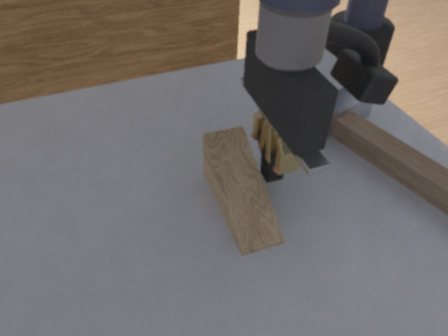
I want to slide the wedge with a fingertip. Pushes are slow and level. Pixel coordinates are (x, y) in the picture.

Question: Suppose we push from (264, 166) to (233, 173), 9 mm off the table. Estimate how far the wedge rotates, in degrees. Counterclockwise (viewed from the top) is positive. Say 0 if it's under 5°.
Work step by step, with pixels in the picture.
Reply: In the picture, it goes mostly left.
The center of mass is at (235, 181). Projected to the push's height, it's at (235, 187).
The push's line passes above the center of mass.
Pushing left, above the center of mass, turns it counterclockwise.
Answer: 12
